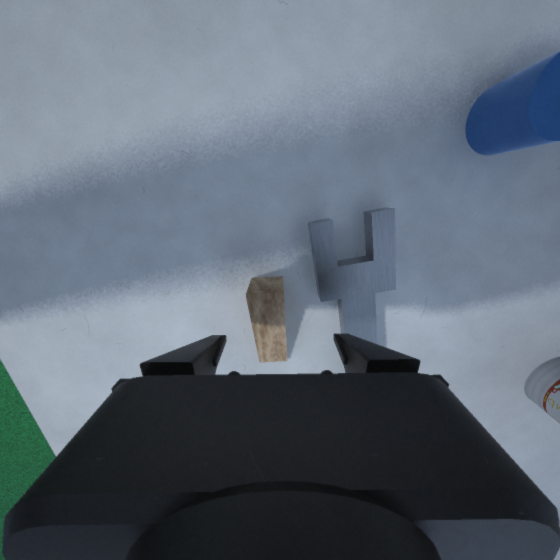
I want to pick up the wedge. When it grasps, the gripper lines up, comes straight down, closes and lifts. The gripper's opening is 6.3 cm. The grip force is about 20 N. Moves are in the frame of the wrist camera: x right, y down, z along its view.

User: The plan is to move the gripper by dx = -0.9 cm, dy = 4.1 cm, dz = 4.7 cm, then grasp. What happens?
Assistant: The fingers miss it, and close on air.

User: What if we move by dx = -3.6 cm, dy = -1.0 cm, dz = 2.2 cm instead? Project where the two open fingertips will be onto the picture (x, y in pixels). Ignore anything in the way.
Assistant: (182, 314) and (273, 313)

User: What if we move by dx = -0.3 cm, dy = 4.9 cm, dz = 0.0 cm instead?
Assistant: (221, 420) and (328, 418)

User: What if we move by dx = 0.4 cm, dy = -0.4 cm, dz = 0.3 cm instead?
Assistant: (234, 329) and (338, 328)

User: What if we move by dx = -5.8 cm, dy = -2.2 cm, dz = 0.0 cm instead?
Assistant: (127, 300) and (234, 299)
